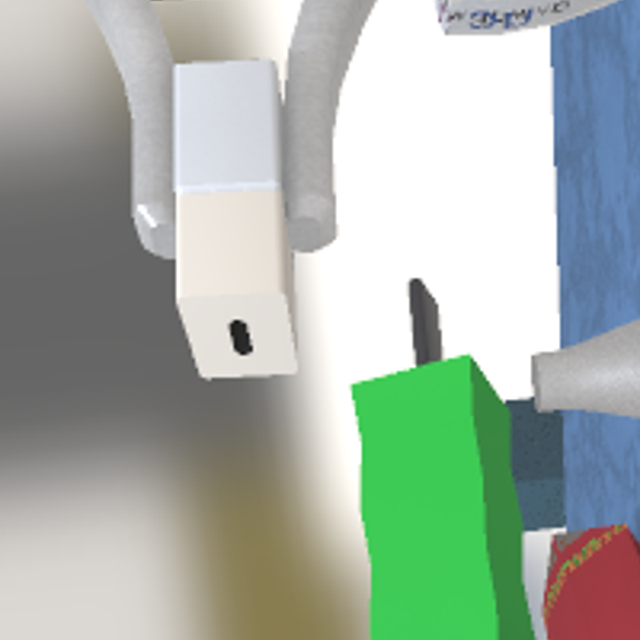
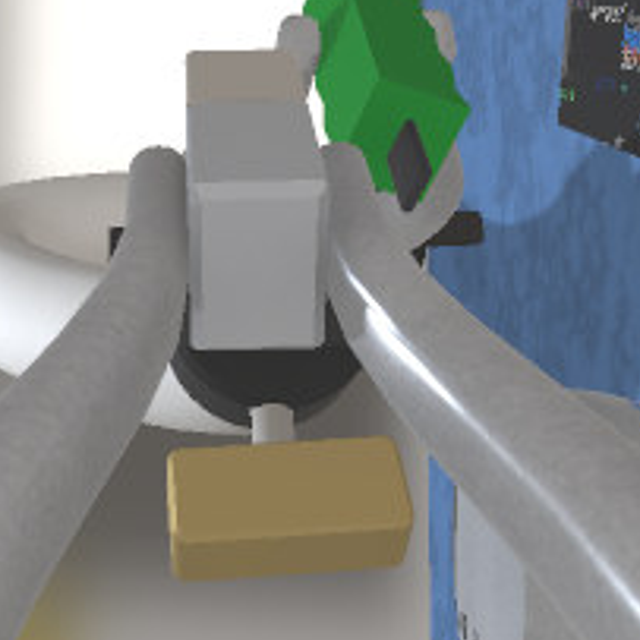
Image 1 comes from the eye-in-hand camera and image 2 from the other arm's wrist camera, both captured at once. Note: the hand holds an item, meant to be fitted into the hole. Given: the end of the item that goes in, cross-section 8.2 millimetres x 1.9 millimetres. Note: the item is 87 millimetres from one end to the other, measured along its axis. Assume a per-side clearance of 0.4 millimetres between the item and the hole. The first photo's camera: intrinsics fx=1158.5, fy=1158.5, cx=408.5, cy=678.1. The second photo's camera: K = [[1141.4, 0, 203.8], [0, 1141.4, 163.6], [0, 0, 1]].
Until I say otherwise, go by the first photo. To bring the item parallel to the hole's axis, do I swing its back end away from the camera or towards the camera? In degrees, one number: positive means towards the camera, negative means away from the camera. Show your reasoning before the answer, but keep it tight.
Tip at [423, 293]
30 mm back along its center line: [443, 507]
If it were straight, that would be at [438, 503]
The difference has a component of 4.4 px away from the camera
At about 3.34 px/mm, that's 4.4 / 3.34 = 1.3 mm
Its back end leans asin(1.3 / 30) = 2° that way, so its tip points towards the camera
Answer: 2
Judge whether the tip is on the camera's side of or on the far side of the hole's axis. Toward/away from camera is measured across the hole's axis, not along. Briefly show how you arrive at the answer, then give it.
The first photo: tip at [423, 293], hole at [240, 337]
The second photo: tip at [416, 191], hole at [240, 122]
Let g be the gap along the axis, d the offset away from the first photo's camera, and s the offset to the right in the first photo
s ≈ 25.1 mm
In the first photo it looks -6.0 mm out along the axis: 0.85 g + 0.53 d - 0.05 s = -6.0
In the second photo it looks -13.0 mm out along the axis: 0.42 g + 0.91 d - 0.07 s = -13.0
Solving: g = 3.0 mm, d = -13.7 mm
Answer: camera's side
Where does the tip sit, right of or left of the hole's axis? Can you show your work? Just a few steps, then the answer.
Tip at [423, 293], hole at [240, 337]
Gap along the axis ≈ 2.8 mm
Pushed straight in, it lands at [421, 274]
Its miss has a component of 183.6 px right
Scale that way ≈ 7.3 px/mm
Offset = 183.6 / 7.3 = 25.2 mm
Answer: right
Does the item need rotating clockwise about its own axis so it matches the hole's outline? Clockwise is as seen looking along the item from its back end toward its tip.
yes
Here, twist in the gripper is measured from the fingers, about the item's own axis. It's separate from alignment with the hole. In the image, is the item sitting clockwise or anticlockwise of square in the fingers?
anticlockwise
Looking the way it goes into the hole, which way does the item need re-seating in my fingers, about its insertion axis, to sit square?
Clockwise
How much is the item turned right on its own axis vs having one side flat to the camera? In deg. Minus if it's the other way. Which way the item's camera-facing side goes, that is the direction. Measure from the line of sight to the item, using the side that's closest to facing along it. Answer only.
-17
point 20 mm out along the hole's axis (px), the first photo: [244, 466]
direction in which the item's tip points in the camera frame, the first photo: [-0.08, -0.97, 0.22]
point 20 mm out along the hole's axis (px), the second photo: [233, 67]
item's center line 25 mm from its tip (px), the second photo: [391, 113]
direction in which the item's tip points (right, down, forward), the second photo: [0.00, 0.49, -0.87]
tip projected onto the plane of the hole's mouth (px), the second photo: [420, 200]
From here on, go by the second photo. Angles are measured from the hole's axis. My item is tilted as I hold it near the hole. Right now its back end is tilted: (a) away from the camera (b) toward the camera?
b
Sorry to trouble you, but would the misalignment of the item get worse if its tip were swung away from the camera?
Yes
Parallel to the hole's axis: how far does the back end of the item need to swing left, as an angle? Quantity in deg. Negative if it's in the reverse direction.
2
